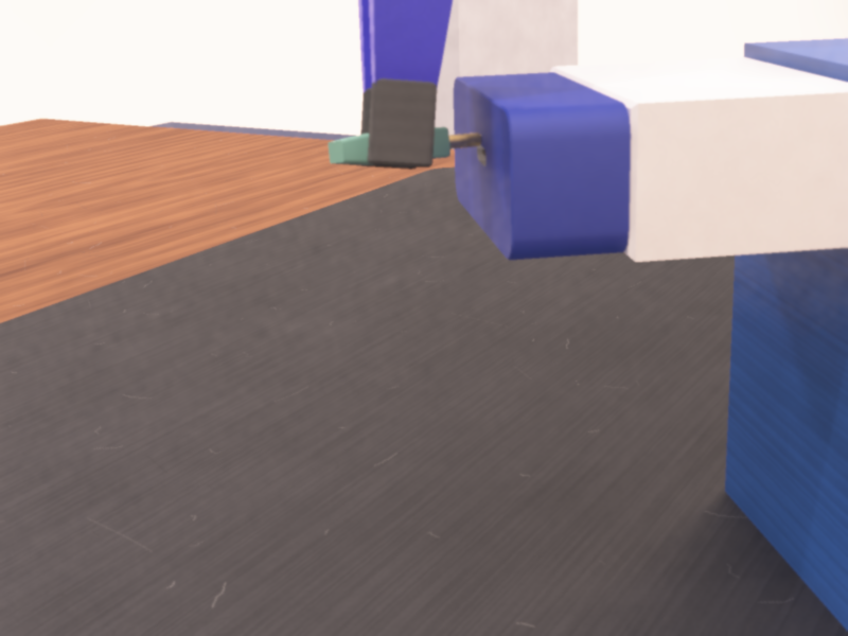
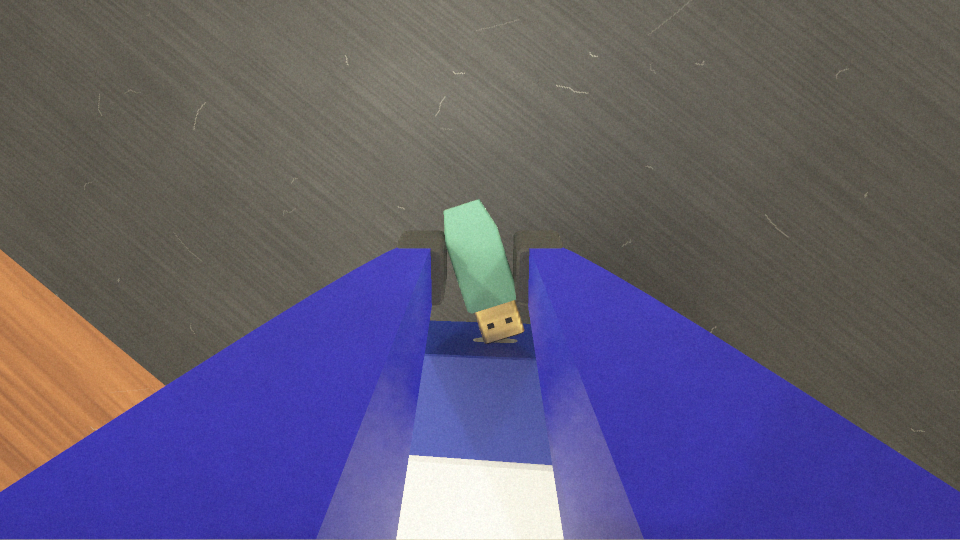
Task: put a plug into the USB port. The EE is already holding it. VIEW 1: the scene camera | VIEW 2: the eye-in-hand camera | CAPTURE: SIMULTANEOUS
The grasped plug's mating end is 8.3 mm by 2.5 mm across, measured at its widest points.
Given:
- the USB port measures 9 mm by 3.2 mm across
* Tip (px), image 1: [472, 140]
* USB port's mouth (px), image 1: [481, 154]
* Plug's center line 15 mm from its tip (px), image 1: [398, 146]
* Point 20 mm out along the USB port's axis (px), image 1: [374, 161]
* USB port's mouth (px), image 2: [495, 340]
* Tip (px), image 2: [504, 337]
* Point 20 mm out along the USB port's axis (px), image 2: [494, 241]
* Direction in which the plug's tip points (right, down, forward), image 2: [0.31, 0.94, 0.13]
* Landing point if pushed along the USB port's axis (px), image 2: [504, 344]
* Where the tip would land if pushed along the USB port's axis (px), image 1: [479, 139]
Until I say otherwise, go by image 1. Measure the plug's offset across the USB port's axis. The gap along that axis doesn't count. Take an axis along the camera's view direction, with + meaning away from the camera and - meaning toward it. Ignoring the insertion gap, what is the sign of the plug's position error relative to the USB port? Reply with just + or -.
+
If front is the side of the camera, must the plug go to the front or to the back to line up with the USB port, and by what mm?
To the front, 1.9 mm.
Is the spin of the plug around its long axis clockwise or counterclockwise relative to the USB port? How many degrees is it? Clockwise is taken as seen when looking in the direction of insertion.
11 degrees counterclockwise
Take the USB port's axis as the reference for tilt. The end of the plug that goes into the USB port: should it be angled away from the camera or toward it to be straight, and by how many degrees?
Toward the camera, 17°
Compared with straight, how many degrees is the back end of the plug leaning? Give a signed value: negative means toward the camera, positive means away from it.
-17°
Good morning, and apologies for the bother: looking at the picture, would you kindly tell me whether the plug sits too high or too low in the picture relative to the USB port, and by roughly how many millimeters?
Too high, by 2.8 mm
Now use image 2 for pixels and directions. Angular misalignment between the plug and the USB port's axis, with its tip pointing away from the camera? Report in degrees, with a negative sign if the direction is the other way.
-2
